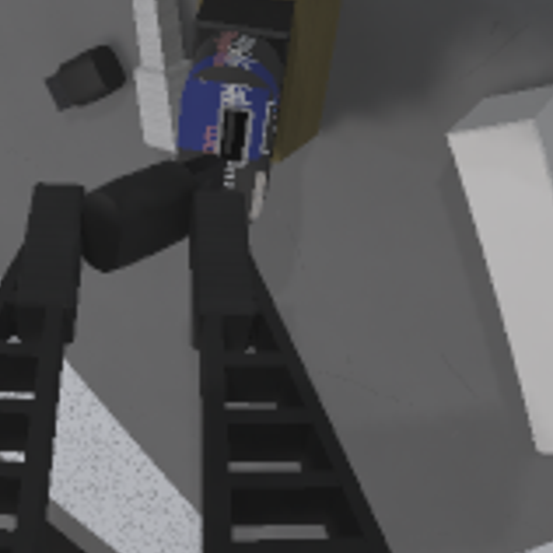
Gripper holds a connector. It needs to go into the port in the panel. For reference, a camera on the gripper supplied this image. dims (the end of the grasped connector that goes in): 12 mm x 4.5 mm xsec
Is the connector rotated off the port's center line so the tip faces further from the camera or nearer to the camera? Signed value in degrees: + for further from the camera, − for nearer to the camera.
9.7
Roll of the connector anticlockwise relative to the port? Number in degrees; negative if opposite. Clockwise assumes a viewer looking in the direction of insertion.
0.0
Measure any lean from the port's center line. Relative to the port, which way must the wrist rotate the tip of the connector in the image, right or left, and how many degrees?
Left, 31.3 degrees
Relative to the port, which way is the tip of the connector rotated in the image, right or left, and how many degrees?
Right, 31.3 degrees
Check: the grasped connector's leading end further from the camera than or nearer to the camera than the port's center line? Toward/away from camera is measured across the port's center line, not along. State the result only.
Further
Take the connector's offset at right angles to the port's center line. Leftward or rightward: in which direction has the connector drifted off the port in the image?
Leftward
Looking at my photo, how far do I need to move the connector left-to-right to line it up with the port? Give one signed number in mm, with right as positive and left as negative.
+1.4 mm
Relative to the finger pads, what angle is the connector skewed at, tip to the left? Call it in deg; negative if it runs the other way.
-40.8
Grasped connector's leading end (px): (214, 183)
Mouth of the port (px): (233, 136)
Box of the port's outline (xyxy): [218, 108, 248, 163]
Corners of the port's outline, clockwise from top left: (224, 108), (248, 112), (241, 163), (218, 159)
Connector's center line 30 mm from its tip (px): (106, 229)
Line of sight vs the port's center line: 33.9°
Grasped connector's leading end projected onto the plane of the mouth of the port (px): (220, 158)
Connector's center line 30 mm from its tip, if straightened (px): (187, 289)
